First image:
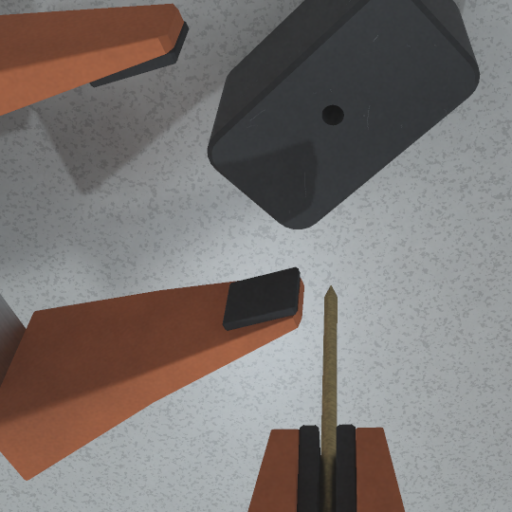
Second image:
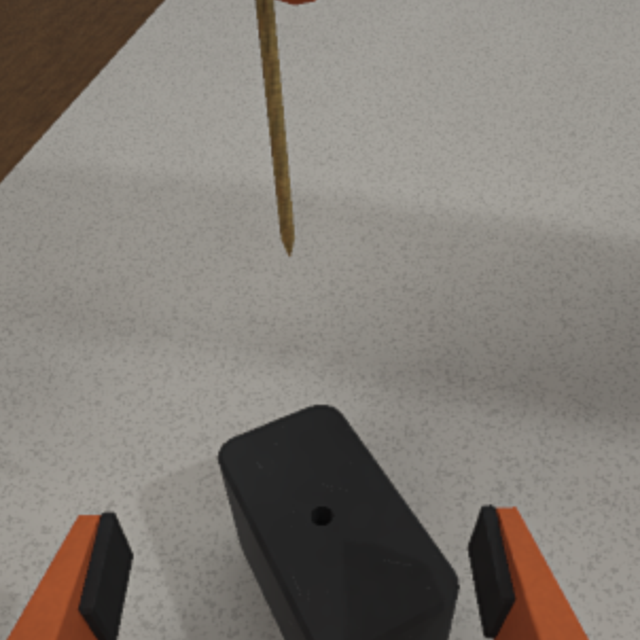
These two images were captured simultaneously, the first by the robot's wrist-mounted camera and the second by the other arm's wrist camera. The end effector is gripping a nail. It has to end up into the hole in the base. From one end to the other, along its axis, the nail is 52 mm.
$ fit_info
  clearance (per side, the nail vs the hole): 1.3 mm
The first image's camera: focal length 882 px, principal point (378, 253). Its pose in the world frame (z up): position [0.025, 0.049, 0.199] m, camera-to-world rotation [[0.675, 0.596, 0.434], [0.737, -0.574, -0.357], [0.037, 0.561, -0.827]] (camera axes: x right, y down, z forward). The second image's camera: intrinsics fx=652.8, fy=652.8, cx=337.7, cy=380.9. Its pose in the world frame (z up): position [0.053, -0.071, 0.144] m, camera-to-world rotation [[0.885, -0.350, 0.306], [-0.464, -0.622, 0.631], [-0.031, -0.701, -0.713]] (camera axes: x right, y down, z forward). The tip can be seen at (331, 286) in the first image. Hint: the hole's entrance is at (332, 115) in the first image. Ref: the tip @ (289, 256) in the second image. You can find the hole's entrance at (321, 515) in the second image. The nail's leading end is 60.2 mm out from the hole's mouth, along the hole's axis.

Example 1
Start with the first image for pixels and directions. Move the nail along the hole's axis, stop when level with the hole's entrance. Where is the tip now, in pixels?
(333, 109)
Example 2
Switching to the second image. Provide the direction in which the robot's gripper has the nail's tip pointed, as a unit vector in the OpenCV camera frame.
[0.03, 0.70, 0.71]
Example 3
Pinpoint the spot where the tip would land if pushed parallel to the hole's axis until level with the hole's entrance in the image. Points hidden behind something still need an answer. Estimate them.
(315, 513)
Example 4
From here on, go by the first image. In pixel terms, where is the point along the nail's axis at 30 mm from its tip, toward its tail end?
(329, 438)
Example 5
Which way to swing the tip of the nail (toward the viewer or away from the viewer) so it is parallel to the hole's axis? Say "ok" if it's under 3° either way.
ok
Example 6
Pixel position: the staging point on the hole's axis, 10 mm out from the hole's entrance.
(332, 137)
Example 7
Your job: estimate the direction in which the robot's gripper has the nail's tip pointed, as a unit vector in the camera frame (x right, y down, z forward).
[-0.04, -0.56, 0.83]
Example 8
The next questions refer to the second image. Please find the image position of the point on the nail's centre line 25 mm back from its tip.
(269, 52)
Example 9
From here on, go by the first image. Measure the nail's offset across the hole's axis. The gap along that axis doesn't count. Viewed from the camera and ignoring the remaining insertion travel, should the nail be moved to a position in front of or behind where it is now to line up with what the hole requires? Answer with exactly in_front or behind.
behind
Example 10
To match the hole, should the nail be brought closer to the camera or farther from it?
Farther
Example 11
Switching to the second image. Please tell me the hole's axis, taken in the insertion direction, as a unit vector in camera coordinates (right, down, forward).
[0.03, 0.70, 0.71]
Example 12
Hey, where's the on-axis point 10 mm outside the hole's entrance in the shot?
(319, 485)
